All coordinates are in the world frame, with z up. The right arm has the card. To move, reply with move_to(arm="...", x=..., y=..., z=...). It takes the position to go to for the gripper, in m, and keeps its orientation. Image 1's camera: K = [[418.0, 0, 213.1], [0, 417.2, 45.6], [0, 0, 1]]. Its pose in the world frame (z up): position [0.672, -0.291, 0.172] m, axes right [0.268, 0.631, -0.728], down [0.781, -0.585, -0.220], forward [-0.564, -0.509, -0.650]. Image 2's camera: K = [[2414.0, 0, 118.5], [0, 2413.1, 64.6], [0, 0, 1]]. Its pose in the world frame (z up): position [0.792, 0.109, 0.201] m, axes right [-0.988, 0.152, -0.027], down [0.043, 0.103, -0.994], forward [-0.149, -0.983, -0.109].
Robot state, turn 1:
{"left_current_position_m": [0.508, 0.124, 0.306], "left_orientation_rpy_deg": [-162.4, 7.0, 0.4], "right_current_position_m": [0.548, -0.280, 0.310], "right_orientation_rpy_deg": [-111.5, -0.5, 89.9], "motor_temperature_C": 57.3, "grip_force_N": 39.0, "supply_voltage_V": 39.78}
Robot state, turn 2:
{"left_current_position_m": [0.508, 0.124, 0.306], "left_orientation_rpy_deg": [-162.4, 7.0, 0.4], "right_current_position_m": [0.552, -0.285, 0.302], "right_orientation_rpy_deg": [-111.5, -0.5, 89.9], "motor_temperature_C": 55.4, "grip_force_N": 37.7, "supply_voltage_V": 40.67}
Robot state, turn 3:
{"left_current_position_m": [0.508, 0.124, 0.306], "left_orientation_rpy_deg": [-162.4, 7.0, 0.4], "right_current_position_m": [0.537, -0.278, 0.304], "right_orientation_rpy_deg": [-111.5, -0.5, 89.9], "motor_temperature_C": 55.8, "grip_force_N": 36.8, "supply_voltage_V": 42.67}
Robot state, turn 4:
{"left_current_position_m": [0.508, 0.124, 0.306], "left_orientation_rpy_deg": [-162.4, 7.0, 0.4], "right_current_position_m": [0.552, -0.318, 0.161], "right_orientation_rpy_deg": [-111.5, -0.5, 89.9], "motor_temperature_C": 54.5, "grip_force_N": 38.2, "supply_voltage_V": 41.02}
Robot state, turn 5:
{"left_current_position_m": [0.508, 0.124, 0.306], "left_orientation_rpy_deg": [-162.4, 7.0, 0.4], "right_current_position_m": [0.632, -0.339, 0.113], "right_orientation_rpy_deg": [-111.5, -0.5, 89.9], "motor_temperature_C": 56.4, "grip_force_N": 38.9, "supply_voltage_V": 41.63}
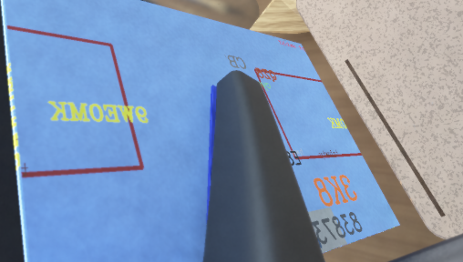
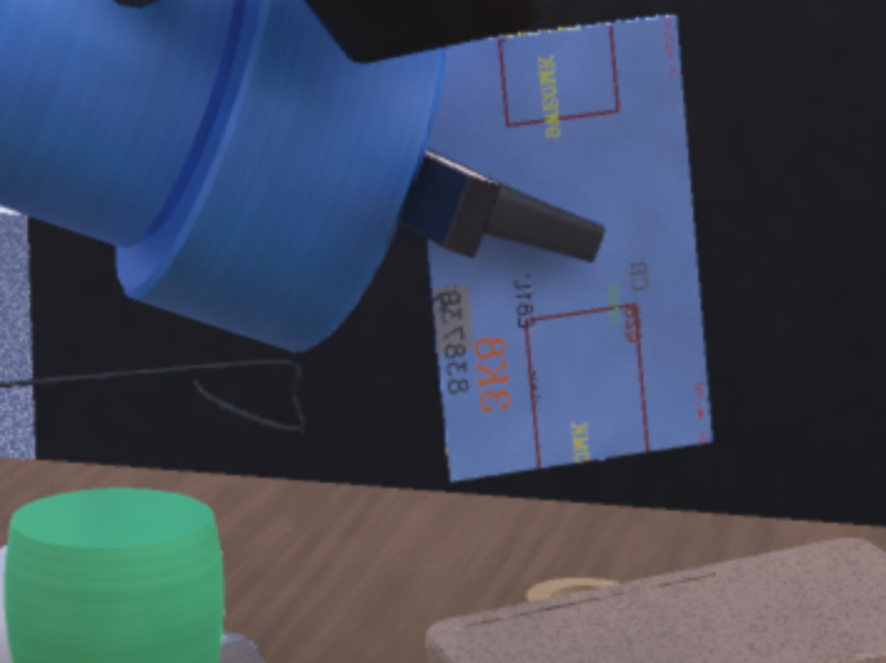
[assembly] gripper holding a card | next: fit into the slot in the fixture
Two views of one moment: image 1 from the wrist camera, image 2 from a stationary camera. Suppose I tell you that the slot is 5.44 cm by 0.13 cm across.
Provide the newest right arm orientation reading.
[-111.5, -0.5, 89.9]

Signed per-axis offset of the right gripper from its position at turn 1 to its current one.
[0.084, -0.059, -0.197]
